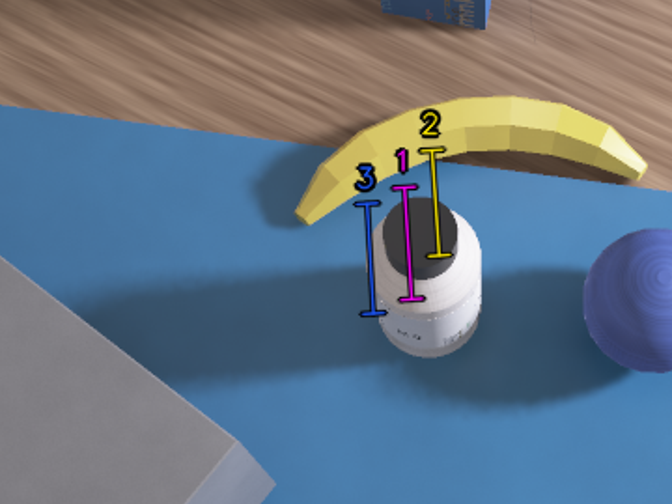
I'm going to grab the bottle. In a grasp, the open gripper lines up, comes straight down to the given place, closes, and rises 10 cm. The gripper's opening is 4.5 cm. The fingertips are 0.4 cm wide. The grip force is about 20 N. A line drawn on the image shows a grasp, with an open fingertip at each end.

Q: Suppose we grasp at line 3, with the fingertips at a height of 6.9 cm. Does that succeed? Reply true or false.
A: false
